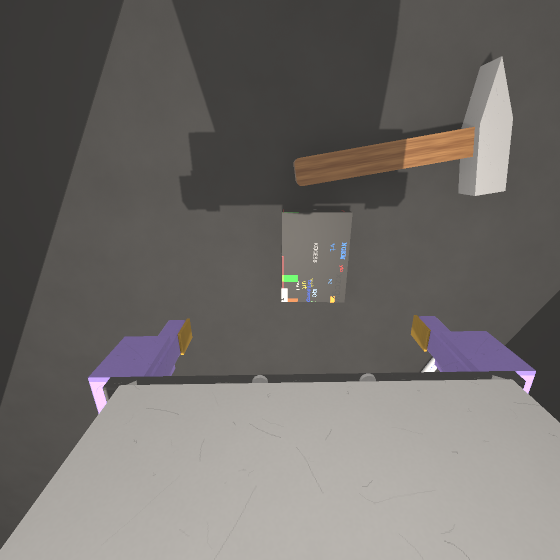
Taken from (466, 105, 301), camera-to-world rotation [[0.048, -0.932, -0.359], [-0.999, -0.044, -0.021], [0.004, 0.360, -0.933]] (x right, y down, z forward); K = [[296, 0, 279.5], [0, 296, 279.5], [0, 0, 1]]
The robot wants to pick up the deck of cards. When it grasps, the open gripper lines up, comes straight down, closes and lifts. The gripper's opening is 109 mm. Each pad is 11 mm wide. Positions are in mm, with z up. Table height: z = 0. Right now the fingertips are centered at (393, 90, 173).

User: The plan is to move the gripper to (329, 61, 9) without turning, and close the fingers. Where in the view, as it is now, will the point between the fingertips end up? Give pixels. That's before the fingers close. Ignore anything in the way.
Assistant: (313, 302)

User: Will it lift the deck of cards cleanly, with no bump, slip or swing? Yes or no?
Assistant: No

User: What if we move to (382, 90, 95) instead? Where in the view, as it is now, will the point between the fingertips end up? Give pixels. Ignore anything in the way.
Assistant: (293, 286)

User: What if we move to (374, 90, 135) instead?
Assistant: (294, 321)

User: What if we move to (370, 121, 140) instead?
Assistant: (245, 329)

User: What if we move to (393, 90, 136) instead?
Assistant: (297, 295)

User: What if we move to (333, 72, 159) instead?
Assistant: (322, 402)

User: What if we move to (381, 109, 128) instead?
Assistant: (265, 306)

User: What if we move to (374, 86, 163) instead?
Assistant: (305, 347)

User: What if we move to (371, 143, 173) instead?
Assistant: (195, 358)
